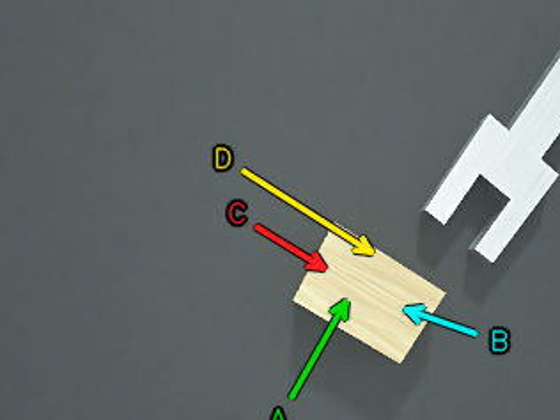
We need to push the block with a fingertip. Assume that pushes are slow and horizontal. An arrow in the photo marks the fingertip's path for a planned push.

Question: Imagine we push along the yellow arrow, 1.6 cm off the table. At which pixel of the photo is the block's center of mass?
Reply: [366, 295]

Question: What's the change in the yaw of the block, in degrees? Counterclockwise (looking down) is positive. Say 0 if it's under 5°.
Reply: -31
